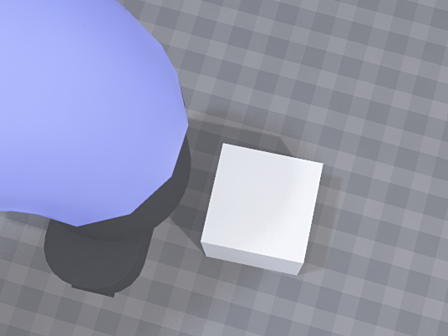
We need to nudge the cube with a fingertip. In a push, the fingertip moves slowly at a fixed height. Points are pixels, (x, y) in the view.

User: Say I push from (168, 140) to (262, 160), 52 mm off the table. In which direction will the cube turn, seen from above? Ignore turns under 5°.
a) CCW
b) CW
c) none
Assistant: b

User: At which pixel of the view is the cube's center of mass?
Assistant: (261, 212)
